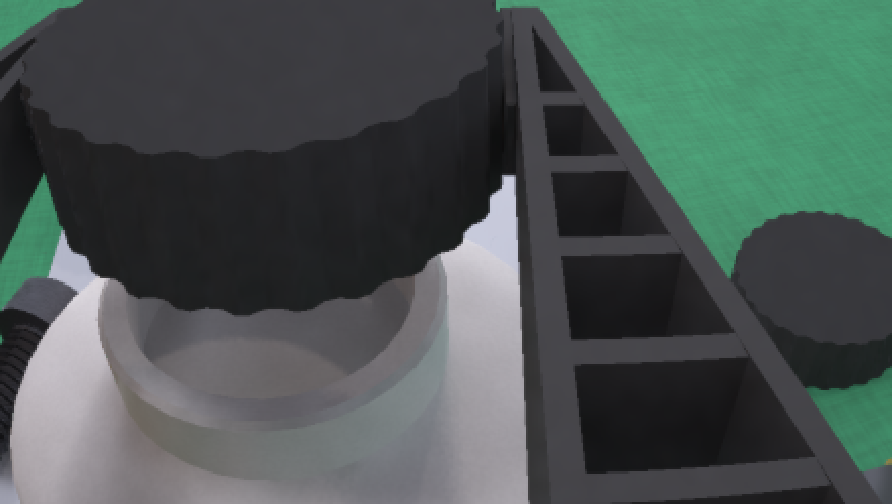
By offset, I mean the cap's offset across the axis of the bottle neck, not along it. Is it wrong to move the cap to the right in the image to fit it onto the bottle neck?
Yes
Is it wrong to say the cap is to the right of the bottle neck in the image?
No
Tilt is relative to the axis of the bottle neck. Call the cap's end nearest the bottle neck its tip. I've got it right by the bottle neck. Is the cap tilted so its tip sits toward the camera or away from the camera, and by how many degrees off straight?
Tip toward the camera, 4.6°
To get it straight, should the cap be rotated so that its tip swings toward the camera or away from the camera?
Away from the camera
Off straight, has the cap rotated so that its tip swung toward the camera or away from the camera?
Toward the camera
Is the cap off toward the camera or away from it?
toward
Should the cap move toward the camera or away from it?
away
